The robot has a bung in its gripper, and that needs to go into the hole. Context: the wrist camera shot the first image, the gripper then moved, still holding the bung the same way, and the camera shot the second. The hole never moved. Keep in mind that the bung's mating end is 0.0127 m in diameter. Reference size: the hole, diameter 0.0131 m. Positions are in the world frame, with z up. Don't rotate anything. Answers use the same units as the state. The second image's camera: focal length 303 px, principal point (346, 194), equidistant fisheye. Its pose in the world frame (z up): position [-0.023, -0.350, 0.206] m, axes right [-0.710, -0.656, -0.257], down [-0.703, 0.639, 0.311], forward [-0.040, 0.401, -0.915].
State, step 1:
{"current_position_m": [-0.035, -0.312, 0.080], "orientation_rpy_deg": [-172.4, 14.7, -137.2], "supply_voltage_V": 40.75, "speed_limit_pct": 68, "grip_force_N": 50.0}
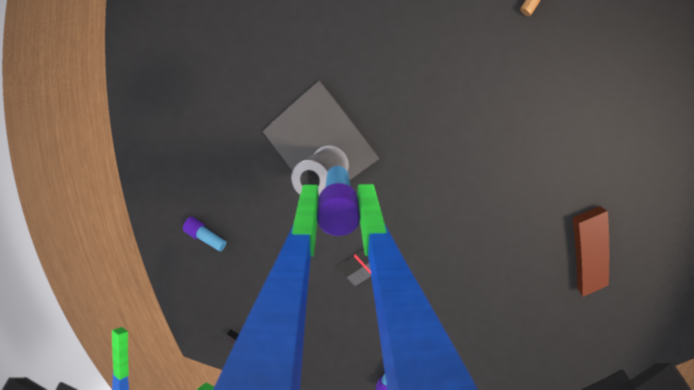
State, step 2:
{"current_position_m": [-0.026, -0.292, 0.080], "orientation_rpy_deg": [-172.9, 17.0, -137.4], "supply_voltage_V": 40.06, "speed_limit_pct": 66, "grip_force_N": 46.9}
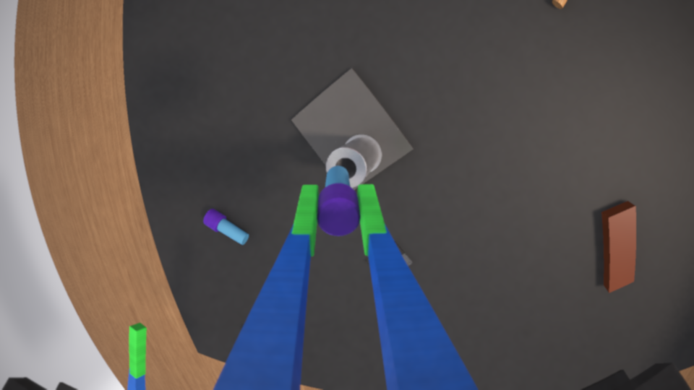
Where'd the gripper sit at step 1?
[-0.035, -0.312, 0.080]

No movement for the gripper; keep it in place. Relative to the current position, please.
[0.000, 0.000, 0.000]
